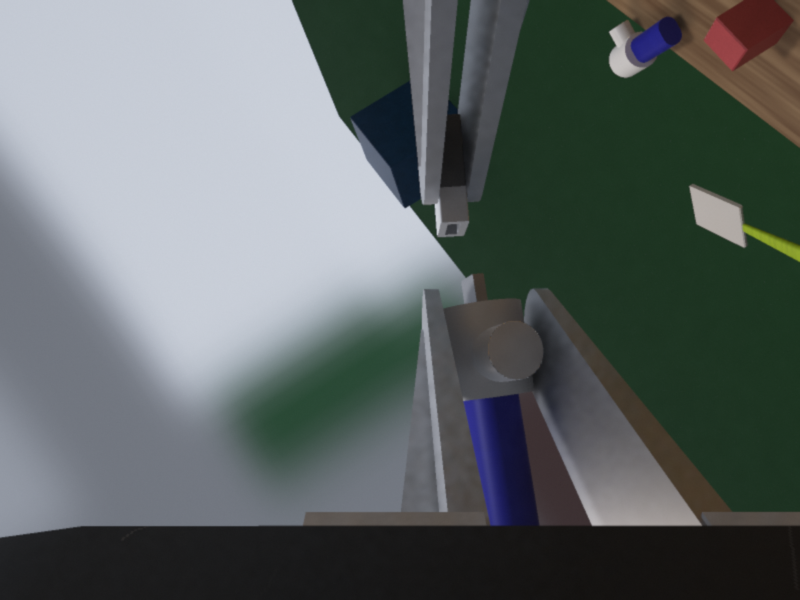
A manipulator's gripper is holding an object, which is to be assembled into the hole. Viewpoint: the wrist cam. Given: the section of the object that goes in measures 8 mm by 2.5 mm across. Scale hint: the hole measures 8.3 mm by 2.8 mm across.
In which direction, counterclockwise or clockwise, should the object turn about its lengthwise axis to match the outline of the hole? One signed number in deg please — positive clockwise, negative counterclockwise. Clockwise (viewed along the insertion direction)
-12
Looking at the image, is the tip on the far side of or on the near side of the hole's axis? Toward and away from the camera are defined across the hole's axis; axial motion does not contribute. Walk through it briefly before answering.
Tip at (471, 277), hole at (452, 229)
Gap along the axis ≈ 10.1 mm
Pushed straight in, it lands at (468, 232)
Its miss has a component of 4.6 px to the far side
Scale that way ≈ 1.2 px/mm
Offset = 4.6 / 1.2 = 3.8 mm
So: far side
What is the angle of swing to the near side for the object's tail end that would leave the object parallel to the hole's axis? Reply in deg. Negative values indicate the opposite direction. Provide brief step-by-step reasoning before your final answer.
If it were straight, the object would be seen about 79° from end-on
It's seen about 81° from end-on
Its tail end leans 81 - 79 = 2° to the far side, so its tip points to the near side
So: 2
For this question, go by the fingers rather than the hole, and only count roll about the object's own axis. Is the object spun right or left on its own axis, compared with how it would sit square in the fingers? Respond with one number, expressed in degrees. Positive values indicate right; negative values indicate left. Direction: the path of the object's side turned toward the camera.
12
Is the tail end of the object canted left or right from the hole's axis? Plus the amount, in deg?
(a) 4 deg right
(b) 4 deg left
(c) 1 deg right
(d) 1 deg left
a
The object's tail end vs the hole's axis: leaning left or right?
right
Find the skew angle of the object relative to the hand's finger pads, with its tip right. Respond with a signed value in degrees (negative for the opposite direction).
-8
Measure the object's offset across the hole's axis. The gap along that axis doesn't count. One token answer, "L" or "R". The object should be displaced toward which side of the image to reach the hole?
L
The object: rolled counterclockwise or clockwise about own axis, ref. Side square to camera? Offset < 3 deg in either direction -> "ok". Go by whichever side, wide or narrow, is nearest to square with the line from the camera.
clockwise
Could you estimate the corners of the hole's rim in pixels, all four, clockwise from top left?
(447, 224), (461, 223), (457, 234), (444, 234)
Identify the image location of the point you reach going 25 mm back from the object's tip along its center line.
(489, 391)
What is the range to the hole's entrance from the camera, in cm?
14.8 cm
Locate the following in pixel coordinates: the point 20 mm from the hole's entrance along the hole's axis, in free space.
(459, 320)
